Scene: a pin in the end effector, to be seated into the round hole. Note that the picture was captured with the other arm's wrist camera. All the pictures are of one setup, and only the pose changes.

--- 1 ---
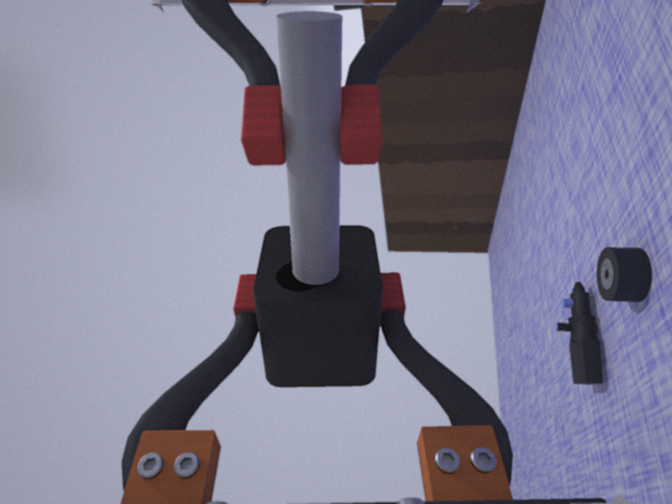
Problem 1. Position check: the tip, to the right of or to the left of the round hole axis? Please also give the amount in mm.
4.3 mm right
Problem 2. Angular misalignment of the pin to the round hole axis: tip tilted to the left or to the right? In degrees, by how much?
0°

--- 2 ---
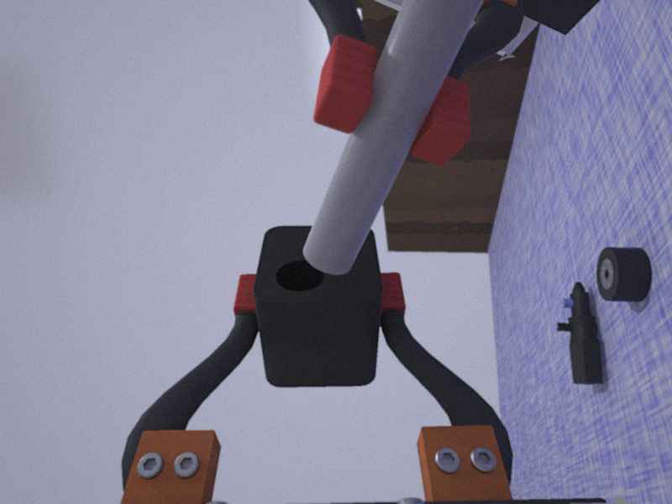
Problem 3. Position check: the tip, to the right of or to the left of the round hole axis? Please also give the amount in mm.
7.2 mm right
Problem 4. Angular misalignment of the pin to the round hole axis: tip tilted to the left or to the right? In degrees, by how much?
21° left

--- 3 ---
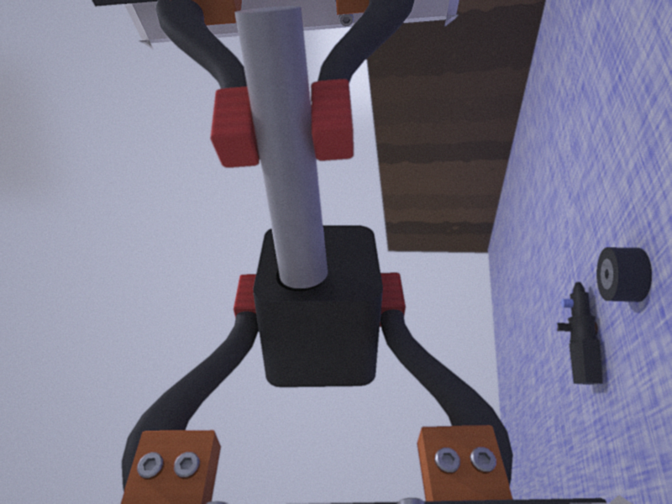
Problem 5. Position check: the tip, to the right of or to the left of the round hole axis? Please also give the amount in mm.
1.0 mm right
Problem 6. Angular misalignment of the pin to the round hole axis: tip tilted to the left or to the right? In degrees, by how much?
4° right

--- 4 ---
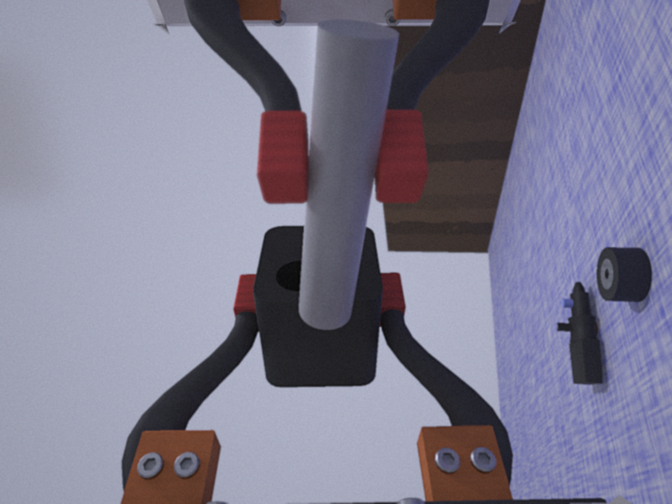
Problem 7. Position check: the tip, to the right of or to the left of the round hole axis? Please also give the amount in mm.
6.0 mm right
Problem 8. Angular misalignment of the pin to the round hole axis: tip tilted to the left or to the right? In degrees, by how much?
5° left

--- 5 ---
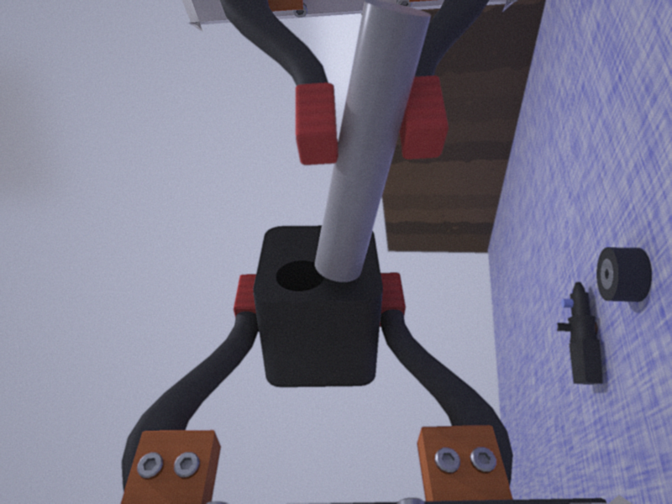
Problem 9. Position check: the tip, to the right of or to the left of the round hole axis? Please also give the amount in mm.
10.3 mm right
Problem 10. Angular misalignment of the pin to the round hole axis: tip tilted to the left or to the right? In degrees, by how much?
10° left

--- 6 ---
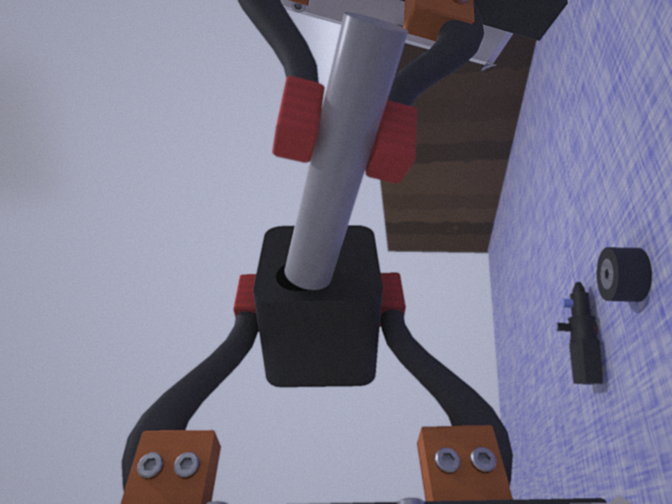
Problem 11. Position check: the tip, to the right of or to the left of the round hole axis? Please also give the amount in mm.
2.1 mm right
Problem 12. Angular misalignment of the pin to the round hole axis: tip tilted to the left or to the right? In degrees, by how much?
14° left
